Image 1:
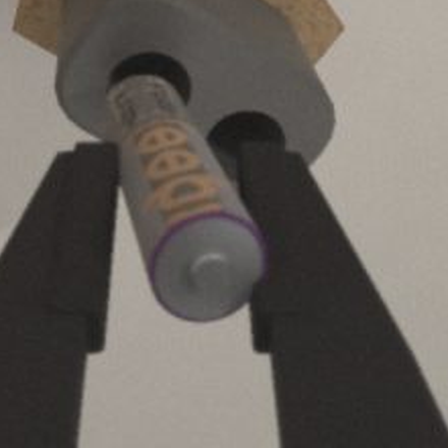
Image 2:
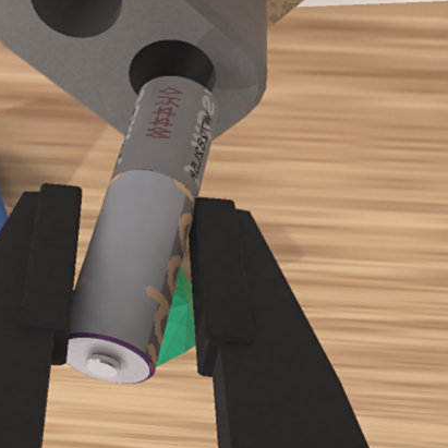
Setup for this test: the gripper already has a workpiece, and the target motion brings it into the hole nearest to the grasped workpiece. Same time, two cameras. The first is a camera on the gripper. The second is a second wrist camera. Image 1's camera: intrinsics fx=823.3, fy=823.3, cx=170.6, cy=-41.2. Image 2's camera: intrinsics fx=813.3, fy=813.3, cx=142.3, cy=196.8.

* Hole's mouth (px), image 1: (149,90)
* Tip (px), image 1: (141,113)
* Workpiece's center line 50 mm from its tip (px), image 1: (209,269)
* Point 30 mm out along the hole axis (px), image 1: (160,188)
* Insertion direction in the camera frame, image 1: [-0.08, -0.34, 0.94]
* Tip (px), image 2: (178,104)
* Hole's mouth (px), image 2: (172,76)
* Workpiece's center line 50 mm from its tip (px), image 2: (104,361)
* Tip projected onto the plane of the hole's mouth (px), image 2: (181,78)
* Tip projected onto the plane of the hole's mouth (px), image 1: (139,91)

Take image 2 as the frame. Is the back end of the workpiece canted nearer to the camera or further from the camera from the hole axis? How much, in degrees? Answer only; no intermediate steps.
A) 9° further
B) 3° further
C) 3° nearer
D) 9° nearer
A

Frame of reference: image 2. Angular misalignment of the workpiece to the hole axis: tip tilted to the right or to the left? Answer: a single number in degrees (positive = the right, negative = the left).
7

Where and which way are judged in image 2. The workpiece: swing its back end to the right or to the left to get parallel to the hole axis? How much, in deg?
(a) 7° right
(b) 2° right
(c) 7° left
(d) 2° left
a

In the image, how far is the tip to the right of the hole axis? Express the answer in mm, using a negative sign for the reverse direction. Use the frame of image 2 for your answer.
2
